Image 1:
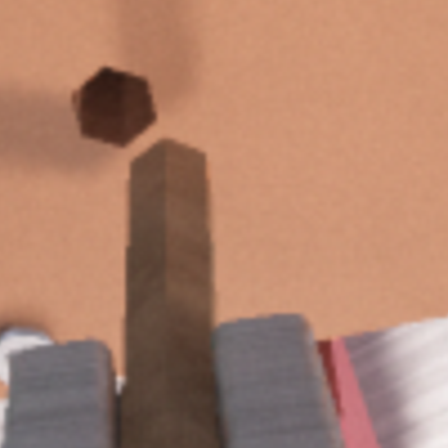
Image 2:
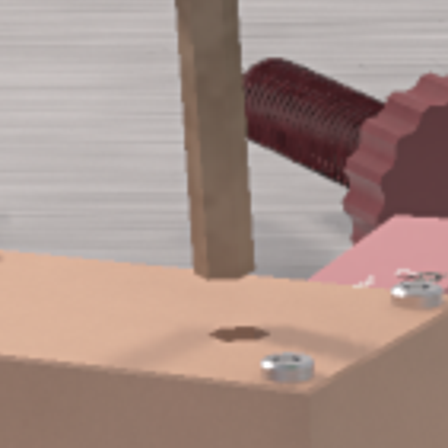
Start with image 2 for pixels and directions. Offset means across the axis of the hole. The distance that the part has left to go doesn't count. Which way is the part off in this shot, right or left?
It's off to the left.

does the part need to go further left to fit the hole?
no

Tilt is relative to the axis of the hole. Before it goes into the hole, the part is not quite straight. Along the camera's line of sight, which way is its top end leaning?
Toward the camera

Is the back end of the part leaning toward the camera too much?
Yes

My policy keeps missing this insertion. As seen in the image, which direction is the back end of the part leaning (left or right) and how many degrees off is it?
Left, 2 degrees

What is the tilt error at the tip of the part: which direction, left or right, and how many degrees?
Right, 2°

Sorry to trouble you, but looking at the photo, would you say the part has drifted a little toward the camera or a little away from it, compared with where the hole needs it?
away
